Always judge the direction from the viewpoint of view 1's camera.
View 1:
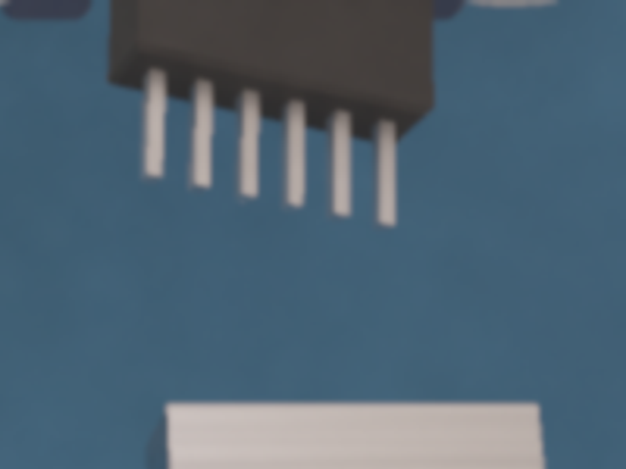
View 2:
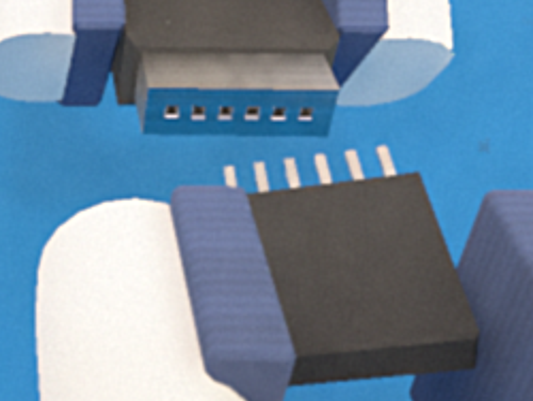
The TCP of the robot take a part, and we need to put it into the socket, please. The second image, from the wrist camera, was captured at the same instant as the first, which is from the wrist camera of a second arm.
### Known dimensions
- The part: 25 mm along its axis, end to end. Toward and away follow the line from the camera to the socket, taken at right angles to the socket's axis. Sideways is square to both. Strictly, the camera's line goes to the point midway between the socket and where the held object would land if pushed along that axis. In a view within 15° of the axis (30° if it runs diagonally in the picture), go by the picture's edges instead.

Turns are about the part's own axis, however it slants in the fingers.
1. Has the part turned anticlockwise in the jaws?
no
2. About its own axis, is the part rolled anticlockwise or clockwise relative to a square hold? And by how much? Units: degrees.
13° clockwise
